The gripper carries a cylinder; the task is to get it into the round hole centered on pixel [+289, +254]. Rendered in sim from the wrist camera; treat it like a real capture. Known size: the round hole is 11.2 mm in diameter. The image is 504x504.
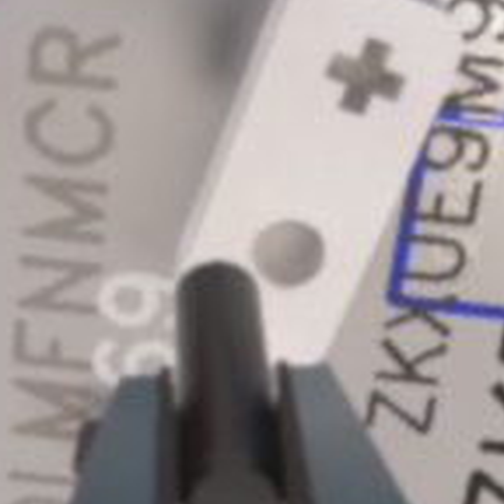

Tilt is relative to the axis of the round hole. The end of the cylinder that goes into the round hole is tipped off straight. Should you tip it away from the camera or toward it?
away
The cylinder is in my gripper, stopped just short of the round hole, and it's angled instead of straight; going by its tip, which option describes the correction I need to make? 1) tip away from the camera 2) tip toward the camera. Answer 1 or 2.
1
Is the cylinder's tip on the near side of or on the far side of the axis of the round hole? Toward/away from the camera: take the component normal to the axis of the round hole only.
Near side
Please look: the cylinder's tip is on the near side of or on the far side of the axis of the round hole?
Near side
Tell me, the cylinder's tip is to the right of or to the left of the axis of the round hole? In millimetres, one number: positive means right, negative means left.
-10
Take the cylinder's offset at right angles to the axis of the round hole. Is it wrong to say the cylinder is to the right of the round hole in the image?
Yes
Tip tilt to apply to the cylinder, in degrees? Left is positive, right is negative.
-4°
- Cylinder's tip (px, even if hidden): [216, 291]
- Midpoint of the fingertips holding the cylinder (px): [226, 402]
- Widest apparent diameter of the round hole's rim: 75 px
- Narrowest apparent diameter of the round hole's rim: 67 px
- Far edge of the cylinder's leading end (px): [216, 319]
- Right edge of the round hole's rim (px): [326, 254]
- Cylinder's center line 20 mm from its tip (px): [224, 386]
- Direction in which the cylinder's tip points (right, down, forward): [-0.01, -0.49, 0.87]
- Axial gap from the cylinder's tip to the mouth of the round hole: 29 mm
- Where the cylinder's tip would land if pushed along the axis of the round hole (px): [221, 203]
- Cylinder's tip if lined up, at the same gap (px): [295, 349]
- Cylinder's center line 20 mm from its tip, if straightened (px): [211, 371]
